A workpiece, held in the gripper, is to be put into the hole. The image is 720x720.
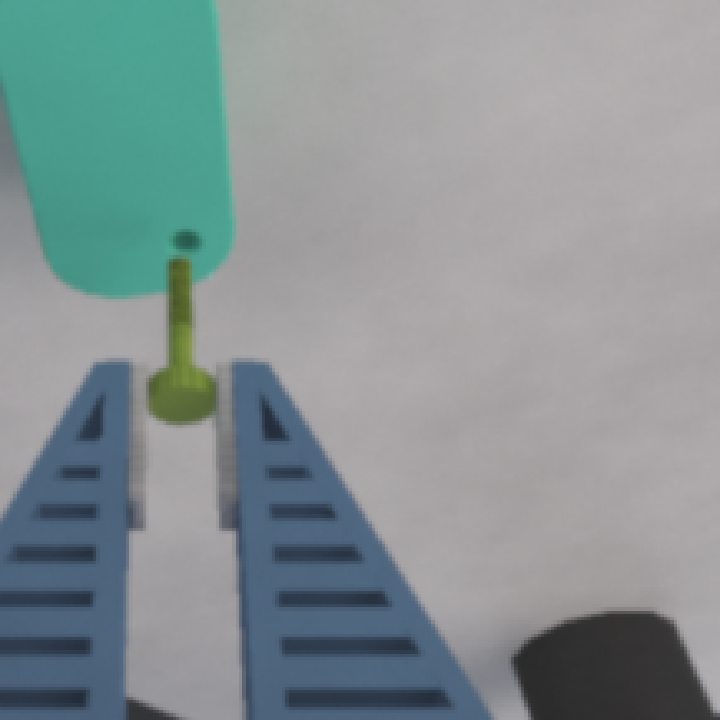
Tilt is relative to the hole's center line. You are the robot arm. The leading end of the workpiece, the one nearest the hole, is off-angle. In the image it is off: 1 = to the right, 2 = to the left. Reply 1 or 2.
1
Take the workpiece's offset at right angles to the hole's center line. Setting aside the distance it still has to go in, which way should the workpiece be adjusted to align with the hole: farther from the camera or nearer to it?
Farther
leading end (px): (179, 264)
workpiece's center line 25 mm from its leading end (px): (181, 400)
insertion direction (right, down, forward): [-0.09, -0.69, 0.72]
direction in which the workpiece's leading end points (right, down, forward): [0.00, -0.72, 0.70]
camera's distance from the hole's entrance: 17.0 cm
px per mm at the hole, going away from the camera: 4.4
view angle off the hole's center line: 45°
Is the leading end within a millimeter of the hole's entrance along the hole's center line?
no
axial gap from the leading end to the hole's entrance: 0.0074 m
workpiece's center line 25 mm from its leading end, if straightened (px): (198, 396)
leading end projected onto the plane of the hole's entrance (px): (174, 230)
